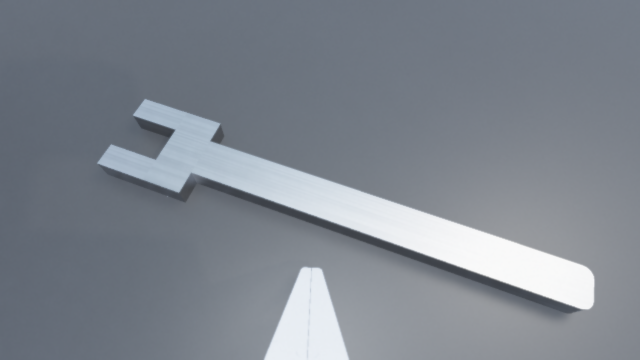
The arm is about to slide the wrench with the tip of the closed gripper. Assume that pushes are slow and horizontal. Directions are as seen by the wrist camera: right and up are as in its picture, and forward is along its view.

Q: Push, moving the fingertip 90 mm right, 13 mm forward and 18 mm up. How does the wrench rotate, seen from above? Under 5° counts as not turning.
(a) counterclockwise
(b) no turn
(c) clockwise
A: a
